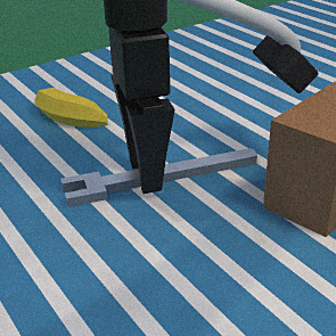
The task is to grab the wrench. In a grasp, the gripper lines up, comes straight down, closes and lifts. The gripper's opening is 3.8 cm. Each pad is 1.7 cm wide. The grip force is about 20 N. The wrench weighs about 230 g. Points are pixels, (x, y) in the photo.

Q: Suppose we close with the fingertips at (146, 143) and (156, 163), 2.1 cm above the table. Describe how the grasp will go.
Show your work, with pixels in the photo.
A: Way in: clear.
Between the pads: nothing. They close 1.2 cm short of it.
Answer: The fingers miss it, and close on air.
